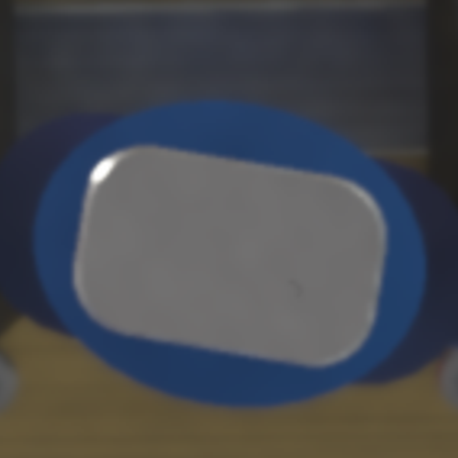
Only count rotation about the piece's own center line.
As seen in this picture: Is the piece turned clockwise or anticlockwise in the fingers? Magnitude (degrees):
Clockwise, 10°

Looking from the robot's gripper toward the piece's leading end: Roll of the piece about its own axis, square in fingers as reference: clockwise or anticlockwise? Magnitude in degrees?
Anticlockwise, 10°

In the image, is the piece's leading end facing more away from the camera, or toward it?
Toward

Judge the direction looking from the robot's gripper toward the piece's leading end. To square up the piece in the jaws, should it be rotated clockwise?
Yes

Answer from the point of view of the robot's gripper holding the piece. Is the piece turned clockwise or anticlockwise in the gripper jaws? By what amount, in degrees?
Anticlockwise, 10°
